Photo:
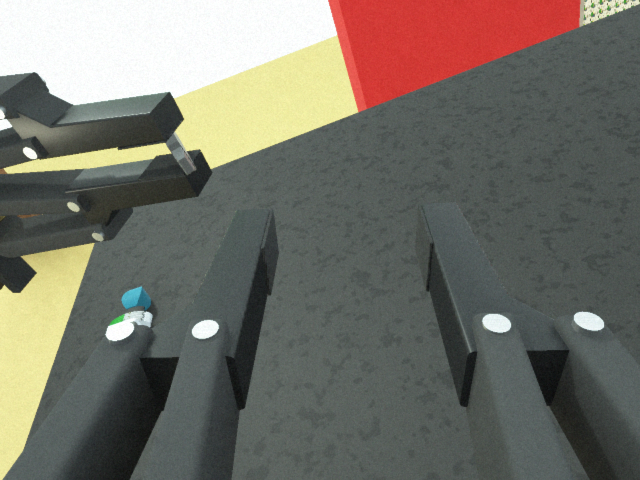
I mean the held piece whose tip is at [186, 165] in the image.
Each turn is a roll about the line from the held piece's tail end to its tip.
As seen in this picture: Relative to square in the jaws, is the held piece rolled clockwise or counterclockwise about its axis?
counterclockwise
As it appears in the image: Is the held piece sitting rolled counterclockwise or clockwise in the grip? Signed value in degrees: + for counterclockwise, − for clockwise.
5
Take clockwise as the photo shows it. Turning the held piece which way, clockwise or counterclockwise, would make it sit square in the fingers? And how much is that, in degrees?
clockwise, 5°
